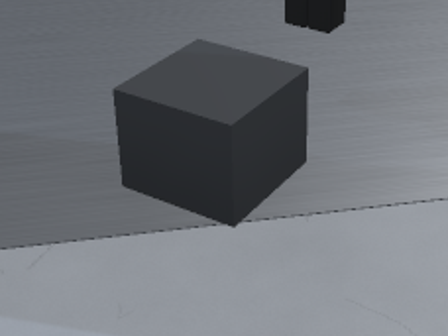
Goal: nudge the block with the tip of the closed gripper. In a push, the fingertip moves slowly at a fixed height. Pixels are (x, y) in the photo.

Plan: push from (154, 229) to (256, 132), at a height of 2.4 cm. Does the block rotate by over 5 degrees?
Yes
